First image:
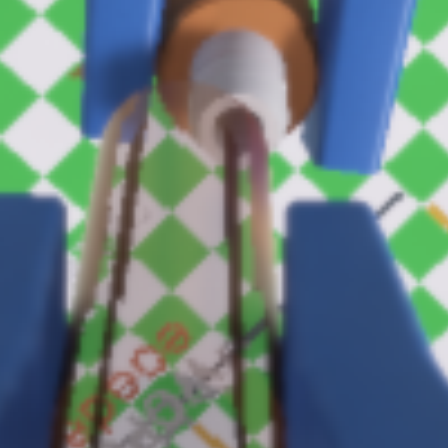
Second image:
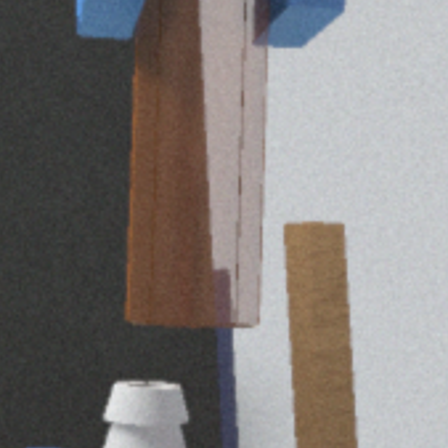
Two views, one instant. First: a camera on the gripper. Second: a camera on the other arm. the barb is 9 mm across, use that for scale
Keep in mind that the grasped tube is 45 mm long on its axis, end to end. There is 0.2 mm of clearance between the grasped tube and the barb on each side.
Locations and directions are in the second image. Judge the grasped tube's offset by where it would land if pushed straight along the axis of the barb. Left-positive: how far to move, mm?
5 mm
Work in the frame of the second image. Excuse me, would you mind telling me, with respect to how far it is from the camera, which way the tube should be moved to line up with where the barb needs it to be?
Nearer the camera
